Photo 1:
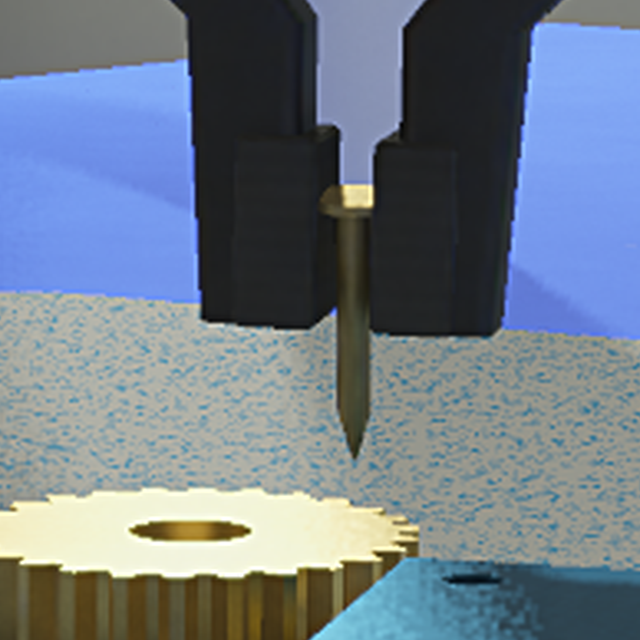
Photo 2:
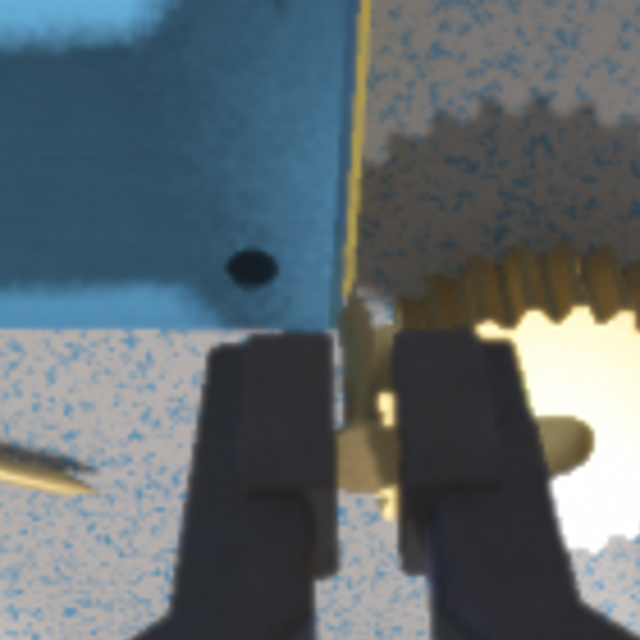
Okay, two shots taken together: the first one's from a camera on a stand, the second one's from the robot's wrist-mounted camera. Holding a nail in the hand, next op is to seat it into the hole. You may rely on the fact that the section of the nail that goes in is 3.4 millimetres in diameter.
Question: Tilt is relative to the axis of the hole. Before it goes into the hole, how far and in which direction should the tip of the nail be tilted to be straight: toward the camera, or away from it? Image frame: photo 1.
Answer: 9° toward the camera
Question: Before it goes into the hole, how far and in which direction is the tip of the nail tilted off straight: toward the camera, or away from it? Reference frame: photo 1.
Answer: 9° away from the camera
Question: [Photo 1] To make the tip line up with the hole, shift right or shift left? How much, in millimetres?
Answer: 11.8 mm right
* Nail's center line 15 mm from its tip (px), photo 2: (359,380)
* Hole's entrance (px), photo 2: (251,269)
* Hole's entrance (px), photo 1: (473,579)
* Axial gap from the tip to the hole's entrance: 13.2 mm
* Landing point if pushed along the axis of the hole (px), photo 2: (346,208)
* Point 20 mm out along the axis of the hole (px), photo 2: (252,400)
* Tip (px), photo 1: (354,459)
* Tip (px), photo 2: (353,291)
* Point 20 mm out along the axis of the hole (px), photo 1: (475,381)
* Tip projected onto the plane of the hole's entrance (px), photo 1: (353,591)
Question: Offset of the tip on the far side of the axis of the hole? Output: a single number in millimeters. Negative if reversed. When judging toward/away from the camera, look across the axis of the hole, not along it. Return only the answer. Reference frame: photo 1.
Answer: -6.3
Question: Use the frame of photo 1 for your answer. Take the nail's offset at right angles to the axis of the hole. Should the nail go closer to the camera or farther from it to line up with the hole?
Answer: Farther
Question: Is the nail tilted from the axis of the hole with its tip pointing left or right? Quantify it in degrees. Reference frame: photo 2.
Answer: 1 degree right
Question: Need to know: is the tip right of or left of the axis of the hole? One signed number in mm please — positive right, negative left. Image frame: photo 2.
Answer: 10.6
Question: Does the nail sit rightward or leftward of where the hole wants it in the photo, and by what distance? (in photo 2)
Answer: Rightward, 10.6 mm
